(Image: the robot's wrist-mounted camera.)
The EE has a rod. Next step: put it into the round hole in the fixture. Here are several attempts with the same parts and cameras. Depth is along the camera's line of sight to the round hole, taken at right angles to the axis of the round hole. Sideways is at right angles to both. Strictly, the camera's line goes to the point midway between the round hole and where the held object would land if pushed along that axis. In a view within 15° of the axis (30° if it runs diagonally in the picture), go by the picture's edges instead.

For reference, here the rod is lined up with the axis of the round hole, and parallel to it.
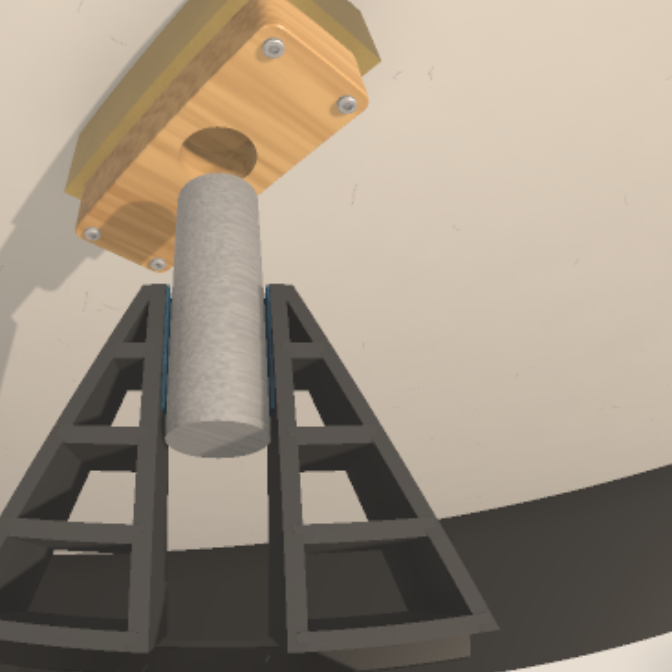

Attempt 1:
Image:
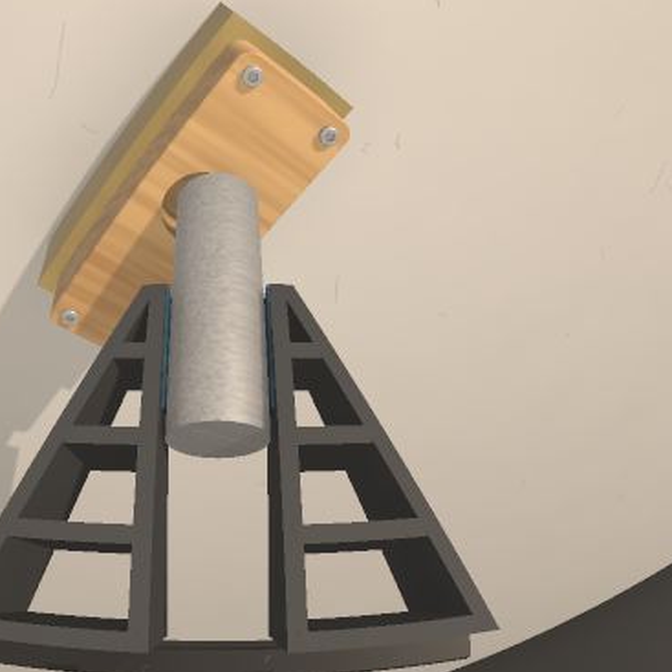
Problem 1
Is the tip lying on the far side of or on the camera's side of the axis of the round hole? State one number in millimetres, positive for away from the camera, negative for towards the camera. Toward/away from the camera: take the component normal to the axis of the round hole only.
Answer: -3.1
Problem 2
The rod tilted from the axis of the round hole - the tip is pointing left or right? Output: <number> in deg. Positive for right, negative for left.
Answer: +9
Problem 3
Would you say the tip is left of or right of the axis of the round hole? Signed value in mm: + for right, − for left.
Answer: +4.4
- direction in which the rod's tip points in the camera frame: [0.00, -0.84, 0.54]
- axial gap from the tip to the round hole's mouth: 3.8 mm

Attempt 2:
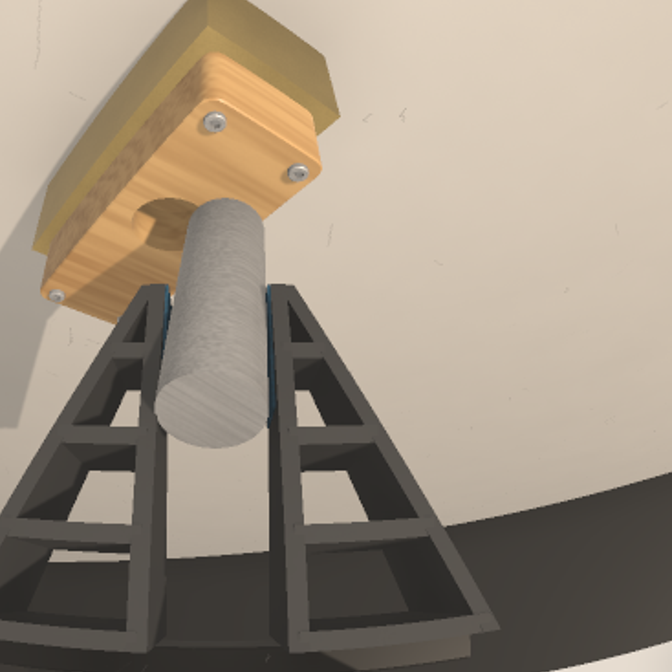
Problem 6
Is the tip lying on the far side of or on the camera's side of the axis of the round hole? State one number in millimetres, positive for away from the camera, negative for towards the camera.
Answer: -1.9
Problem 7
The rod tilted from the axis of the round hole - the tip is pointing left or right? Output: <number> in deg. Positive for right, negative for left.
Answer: +4
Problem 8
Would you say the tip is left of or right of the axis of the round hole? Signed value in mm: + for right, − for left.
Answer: +14.8
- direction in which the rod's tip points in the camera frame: [0.05, -0.63, 0.77]
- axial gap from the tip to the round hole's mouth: 3.4 mm

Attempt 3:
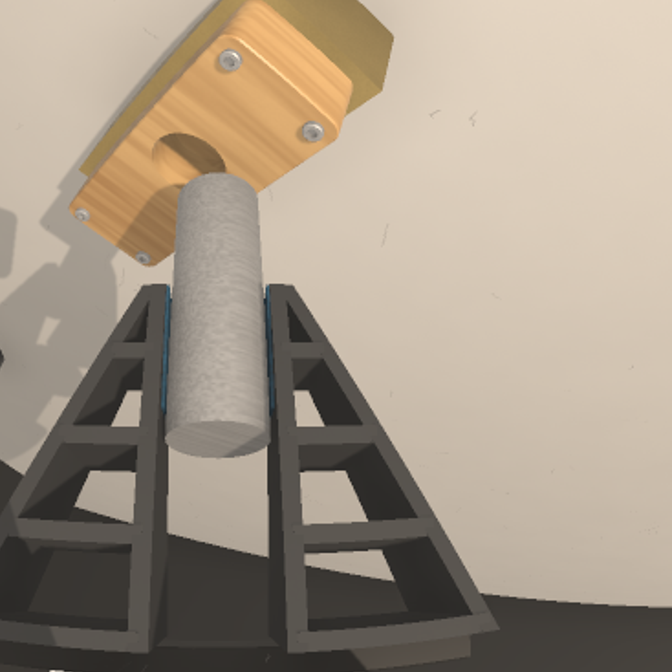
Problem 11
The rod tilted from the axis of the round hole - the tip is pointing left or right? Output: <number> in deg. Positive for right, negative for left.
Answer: -17
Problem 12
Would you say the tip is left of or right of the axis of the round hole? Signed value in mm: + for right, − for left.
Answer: +11.5
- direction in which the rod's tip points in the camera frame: [0.00, -0.84, 0.54]
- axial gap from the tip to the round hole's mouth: 10.7 mm

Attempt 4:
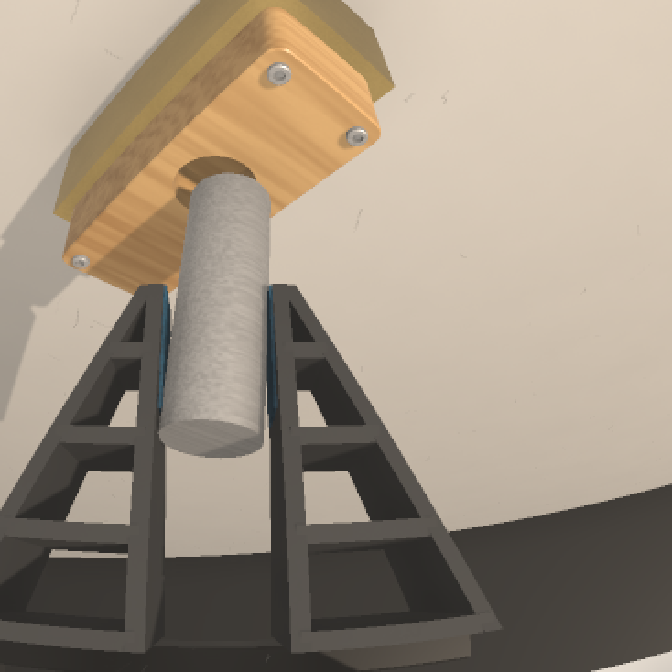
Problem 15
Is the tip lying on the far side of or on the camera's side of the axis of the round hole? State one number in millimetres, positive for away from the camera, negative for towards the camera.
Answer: +2.3
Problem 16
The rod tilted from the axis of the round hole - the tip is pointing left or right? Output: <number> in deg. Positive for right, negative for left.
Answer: +3
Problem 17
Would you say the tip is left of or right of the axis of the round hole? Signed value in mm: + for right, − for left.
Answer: +4.0
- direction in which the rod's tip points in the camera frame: [0.07, -0.84, 0.54]
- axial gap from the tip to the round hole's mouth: 3.0 mm

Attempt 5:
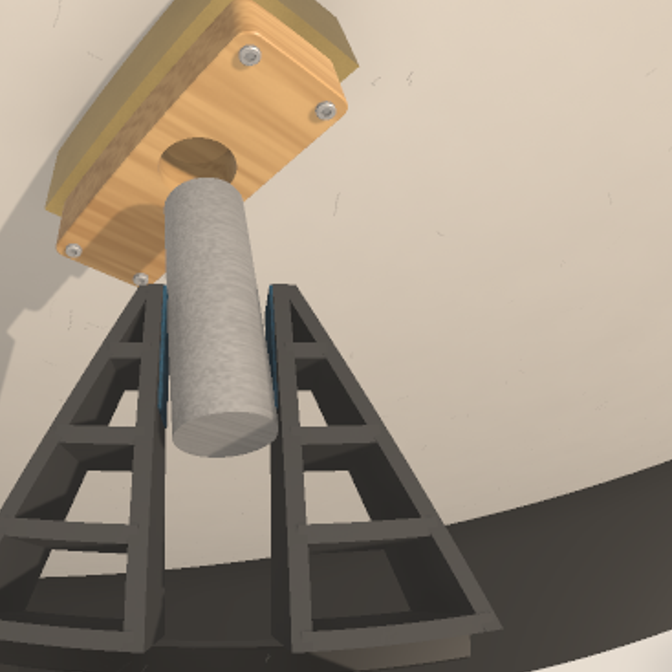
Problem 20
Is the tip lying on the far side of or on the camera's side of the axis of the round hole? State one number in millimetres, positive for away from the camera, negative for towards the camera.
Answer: +1.3
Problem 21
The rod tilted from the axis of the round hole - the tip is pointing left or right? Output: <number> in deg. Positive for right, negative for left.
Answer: -2
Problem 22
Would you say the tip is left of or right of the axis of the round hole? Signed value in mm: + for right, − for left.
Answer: +1.5
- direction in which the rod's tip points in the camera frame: [-0.08, -0.81, 0.59]
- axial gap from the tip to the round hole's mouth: 14.4 mm
